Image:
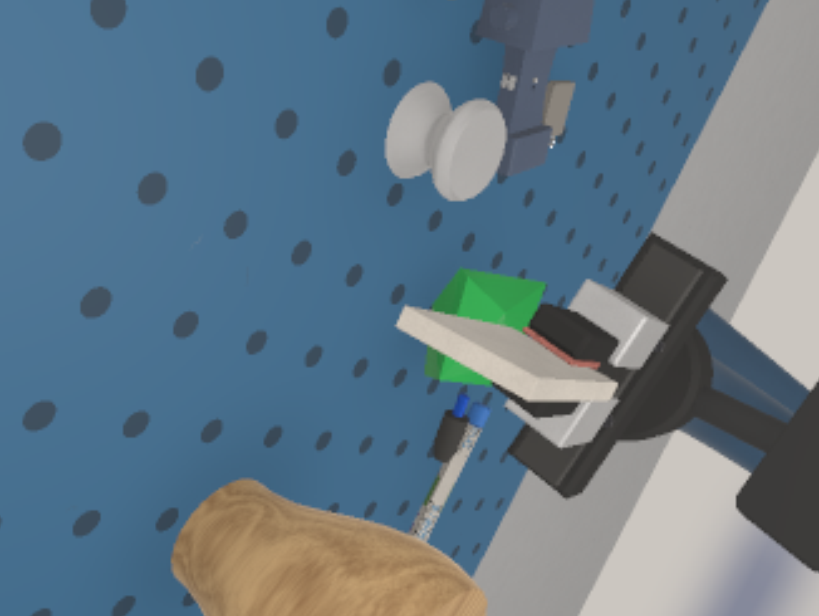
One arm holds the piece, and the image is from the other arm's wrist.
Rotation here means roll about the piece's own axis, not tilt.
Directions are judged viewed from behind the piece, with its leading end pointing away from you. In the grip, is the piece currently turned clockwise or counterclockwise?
Clockwise

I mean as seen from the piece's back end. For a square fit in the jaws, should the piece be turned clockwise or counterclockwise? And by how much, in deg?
Counterclockwise, 8°
